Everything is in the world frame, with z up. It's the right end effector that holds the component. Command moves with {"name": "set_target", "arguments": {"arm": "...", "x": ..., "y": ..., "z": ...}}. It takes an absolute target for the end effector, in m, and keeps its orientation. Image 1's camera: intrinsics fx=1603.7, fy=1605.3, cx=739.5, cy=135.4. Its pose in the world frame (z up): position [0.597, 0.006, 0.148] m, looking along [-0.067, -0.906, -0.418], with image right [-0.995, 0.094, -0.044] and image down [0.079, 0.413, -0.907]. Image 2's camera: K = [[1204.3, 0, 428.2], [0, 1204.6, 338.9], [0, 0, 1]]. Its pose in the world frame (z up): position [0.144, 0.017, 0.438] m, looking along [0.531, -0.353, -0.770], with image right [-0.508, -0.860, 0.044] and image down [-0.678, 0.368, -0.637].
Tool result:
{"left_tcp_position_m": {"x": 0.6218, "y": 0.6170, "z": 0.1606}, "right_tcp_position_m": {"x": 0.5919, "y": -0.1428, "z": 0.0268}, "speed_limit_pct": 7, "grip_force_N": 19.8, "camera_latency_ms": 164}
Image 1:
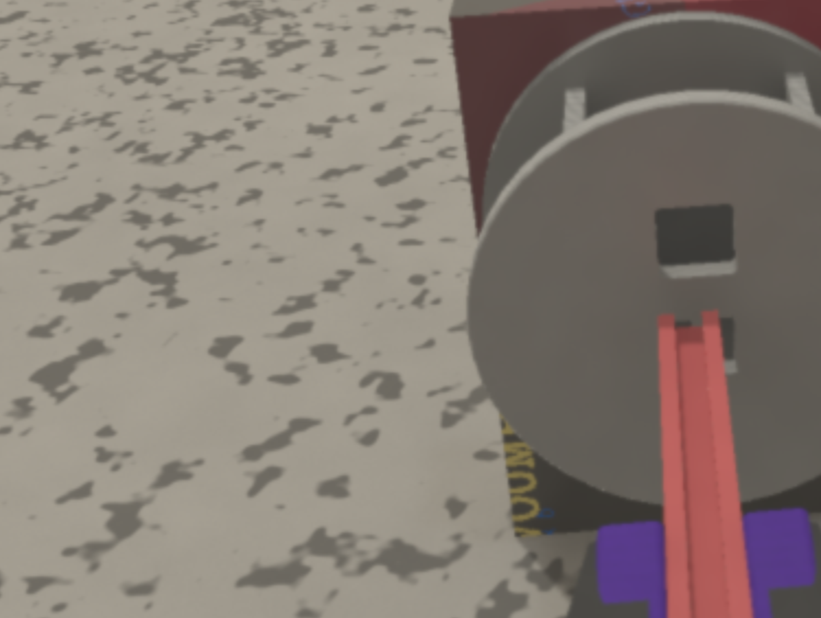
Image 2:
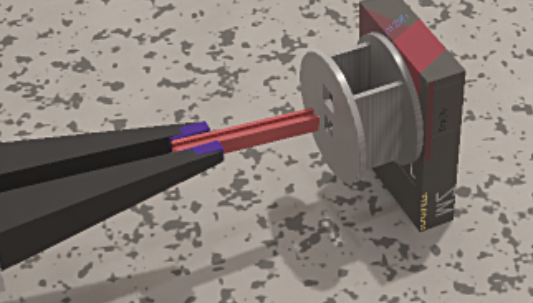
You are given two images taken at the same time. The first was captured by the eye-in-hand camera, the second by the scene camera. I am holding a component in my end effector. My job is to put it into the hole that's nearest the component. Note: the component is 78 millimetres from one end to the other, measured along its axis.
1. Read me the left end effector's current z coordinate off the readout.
0.1606 m
